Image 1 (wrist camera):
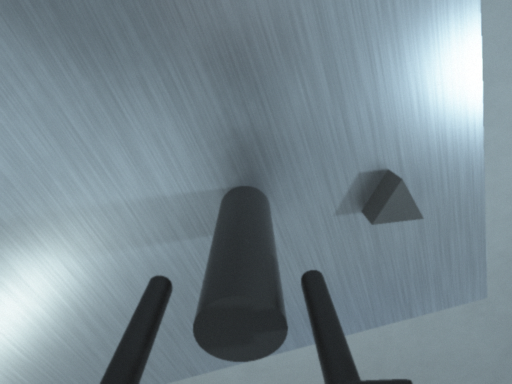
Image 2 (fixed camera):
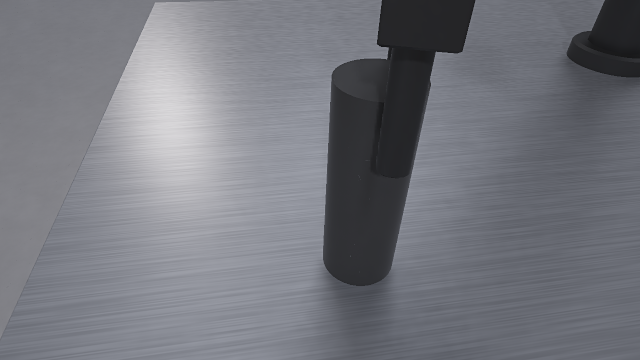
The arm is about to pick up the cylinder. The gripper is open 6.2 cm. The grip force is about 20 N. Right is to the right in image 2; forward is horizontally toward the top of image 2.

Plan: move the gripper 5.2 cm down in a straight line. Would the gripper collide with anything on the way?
No
